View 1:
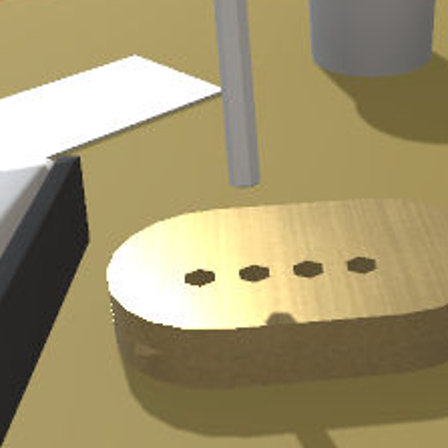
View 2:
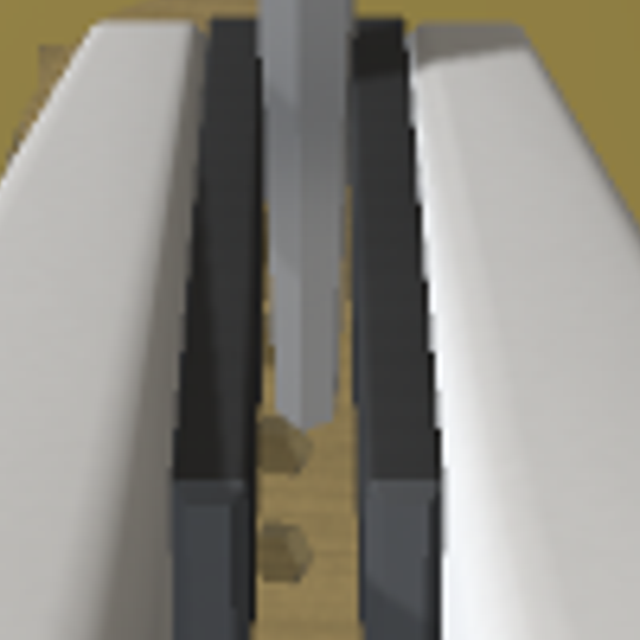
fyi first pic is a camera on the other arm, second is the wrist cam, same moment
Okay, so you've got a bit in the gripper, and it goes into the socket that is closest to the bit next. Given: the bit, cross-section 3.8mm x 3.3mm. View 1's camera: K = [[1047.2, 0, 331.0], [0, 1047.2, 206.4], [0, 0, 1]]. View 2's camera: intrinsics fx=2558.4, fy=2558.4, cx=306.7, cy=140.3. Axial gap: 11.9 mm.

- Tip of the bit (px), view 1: [245, 184]
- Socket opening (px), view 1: [254, 273]
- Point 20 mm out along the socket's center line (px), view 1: [245, 127]
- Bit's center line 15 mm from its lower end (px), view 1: [235, 60]
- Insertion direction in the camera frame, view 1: [0.01, 0.88, 0.48]
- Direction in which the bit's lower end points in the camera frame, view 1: [0.06, 0.96, 0.26]
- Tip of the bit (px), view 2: [307, 401]
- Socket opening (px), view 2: [281, 445]
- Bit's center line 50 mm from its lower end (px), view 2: [307, 78]
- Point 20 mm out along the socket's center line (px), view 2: [364, 356]
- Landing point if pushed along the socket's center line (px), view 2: [261, 451]
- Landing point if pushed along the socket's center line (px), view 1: [250, 268]

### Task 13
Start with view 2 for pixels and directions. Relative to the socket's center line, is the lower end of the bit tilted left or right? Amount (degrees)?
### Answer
Right, 14 degrees

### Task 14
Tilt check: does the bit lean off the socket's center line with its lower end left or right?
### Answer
Right
